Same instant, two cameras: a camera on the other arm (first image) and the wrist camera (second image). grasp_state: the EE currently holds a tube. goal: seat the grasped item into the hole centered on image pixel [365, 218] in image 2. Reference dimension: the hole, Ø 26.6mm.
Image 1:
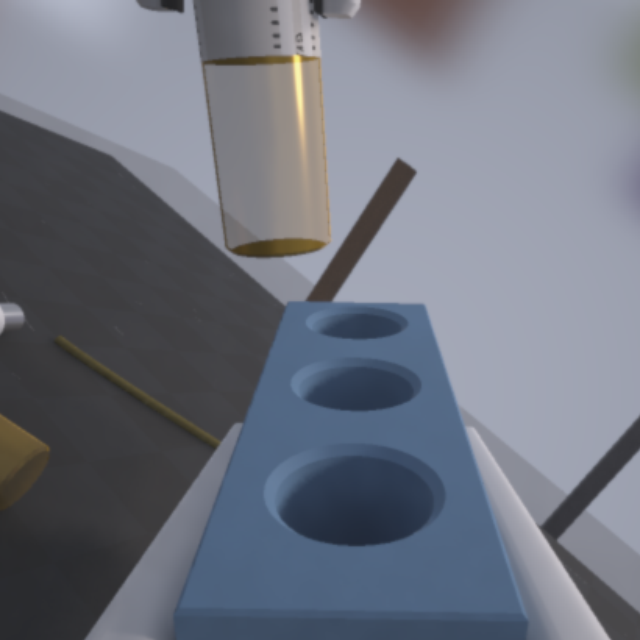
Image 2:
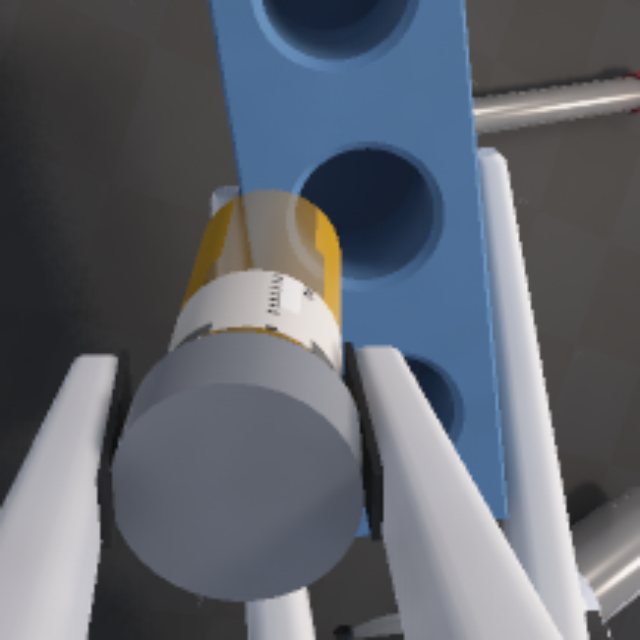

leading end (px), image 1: (279, 247)
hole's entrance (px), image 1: (356, 381)
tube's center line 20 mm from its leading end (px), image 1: (269, 149)
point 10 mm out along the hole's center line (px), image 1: (356, 340)
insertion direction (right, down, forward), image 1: [-0.02, 0.91, 0.42]
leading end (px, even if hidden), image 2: (270, 254)
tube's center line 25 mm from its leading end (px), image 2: (261, 315)
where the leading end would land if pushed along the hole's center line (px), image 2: (269, 199)
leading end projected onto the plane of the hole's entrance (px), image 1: (283, 369)

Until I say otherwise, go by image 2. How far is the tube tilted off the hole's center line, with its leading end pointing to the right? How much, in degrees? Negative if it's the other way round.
3

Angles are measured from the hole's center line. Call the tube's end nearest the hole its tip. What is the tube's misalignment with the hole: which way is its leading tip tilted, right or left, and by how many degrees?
Right, 3 degrees

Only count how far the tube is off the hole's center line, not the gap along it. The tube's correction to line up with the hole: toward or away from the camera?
Away

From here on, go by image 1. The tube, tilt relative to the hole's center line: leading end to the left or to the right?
right

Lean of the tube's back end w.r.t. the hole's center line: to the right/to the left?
left

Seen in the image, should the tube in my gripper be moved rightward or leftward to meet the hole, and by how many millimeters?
Rightward, 17.0 mm

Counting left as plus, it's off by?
17.0 mm
